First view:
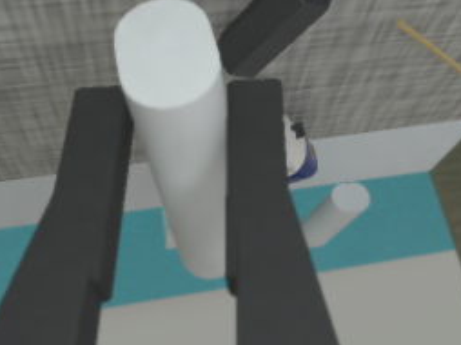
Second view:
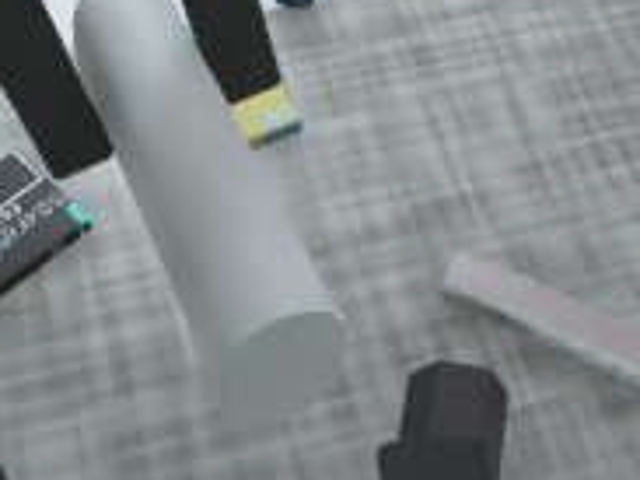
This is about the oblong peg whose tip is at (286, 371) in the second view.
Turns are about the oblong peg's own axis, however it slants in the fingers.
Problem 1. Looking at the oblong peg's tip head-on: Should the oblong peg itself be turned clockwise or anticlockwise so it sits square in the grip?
anticlockwise
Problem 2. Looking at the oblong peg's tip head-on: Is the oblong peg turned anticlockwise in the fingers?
no
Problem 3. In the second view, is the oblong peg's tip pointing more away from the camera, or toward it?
toward
